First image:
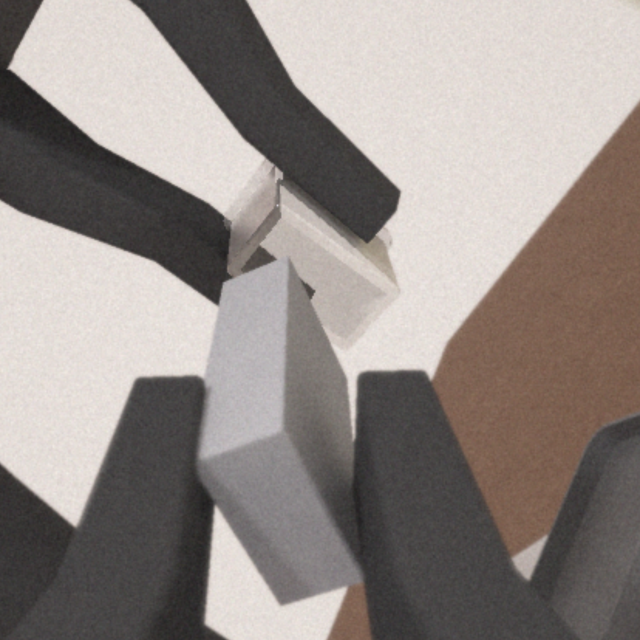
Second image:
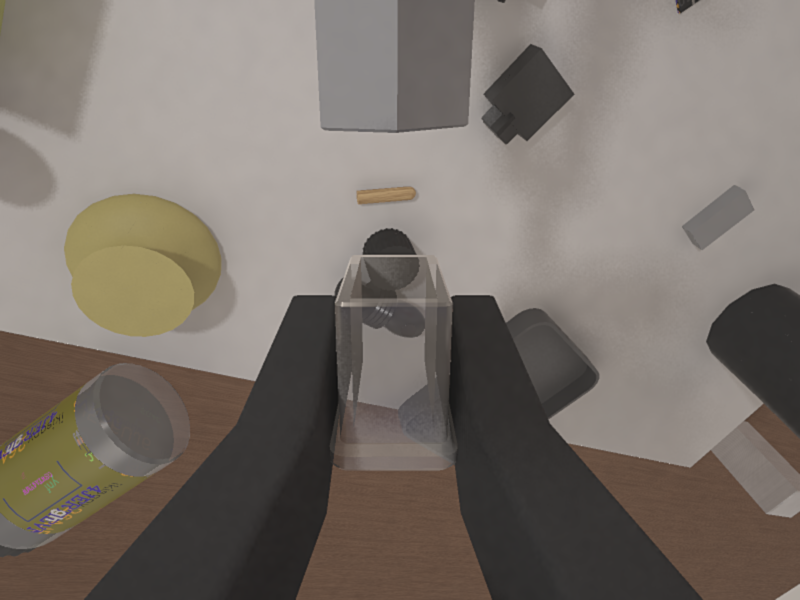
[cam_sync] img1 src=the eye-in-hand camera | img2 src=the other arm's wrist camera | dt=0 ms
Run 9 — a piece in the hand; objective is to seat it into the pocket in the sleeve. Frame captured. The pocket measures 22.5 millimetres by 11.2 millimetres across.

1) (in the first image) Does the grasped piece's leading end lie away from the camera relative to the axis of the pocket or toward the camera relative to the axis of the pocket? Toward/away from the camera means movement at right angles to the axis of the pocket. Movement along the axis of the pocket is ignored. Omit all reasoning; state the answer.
Toward

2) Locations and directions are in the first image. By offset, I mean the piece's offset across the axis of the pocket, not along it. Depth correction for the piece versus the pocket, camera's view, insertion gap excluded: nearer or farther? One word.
farther

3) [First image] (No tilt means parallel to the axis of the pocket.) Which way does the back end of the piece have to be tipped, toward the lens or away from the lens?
Away from the lens

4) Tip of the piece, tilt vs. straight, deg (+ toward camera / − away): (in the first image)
-2°

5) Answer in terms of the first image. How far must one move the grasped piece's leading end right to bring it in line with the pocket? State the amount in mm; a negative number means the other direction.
4.7

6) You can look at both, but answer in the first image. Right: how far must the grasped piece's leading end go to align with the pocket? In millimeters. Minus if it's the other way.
4.7

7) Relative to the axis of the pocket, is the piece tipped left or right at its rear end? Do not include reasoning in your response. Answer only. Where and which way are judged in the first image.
Left

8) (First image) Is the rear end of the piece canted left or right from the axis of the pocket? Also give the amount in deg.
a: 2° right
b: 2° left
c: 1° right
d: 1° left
b

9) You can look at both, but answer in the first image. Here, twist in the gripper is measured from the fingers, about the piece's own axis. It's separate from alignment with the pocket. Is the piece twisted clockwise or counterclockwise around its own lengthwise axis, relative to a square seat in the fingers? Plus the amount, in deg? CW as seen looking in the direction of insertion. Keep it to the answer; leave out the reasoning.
Counterclockwise, 23°

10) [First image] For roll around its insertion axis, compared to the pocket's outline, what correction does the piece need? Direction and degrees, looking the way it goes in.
Counterclockwise 28°

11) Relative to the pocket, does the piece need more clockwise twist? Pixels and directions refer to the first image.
No.
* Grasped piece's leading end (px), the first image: (287, 331)
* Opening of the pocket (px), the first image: (314, 282)
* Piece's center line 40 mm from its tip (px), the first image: (281, 524)
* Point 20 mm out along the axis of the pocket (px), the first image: (321, 343)
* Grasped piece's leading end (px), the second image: (402, 128)
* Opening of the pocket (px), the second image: (393, 274)
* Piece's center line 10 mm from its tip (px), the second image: (402, 39)
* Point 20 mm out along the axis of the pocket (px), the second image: (393, 133)
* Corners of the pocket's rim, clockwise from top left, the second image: (360, 256), (426, 256), (437, 298), (349, 298)
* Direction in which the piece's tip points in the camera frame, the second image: [-0.01, 0.93, 0.36]
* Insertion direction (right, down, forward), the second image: [0.00, 0.95, 0.32]
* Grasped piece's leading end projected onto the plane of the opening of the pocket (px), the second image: (401, 285)
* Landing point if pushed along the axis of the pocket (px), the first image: (284, 268)
